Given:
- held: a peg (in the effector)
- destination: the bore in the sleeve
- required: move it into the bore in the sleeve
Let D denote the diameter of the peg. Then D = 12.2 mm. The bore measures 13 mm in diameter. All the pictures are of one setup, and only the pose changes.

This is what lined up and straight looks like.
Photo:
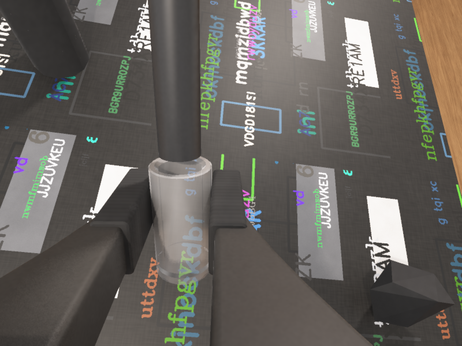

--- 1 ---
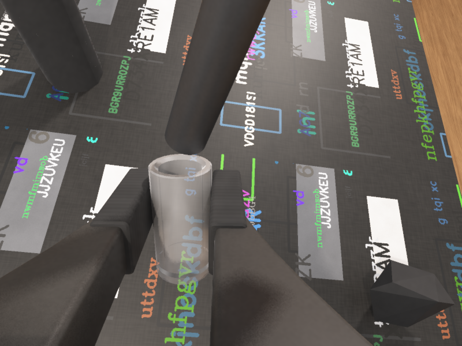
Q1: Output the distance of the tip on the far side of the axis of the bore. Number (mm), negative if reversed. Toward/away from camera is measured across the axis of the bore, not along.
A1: +2.0
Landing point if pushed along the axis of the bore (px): (186, 161)

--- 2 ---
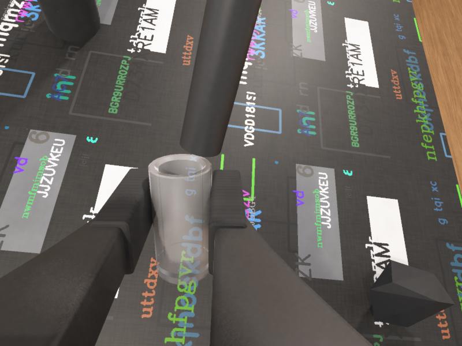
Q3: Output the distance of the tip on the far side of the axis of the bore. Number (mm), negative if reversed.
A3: +0.6
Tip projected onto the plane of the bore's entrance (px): (200, 163)

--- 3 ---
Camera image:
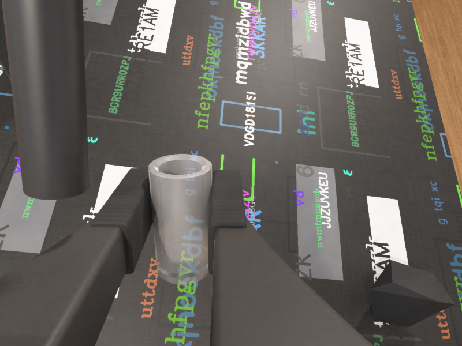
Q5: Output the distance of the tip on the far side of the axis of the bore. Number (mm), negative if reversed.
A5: -18.2
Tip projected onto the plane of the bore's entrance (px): (62, 208)

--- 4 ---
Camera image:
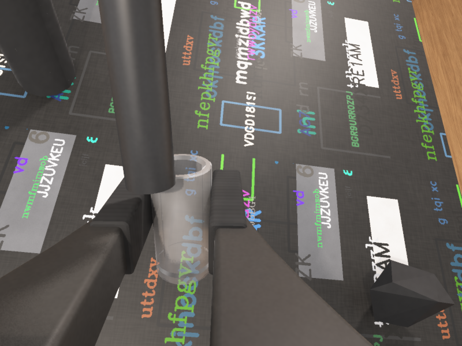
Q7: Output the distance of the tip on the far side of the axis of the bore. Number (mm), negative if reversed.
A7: -13.5
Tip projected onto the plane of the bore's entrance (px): (151, 186)

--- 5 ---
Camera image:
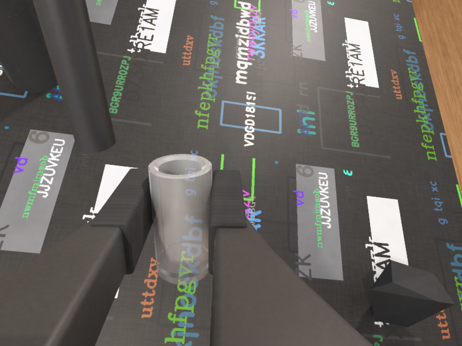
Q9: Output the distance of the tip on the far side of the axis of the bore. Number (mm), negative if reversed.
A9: +21.6
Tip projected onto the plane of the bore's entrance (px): (97, 147)

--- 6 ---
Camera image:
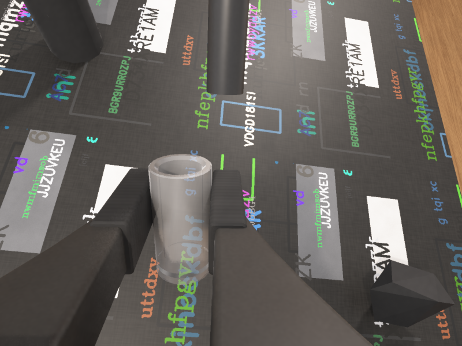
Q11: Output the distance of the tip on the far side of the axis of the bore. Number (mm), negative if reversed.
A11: +19.7
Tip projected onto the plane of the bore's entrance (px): (223, 143)

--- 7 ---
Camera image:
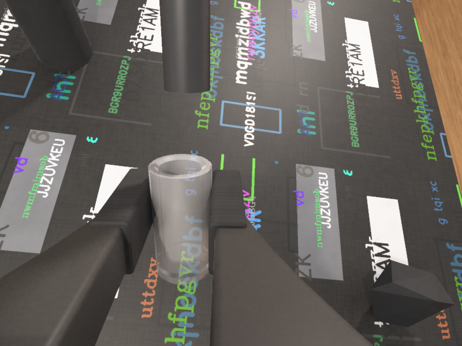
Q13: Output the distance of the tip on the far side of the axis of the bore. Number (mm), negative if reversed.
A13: +0.7
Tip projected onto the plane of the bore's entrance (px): (189, 163)
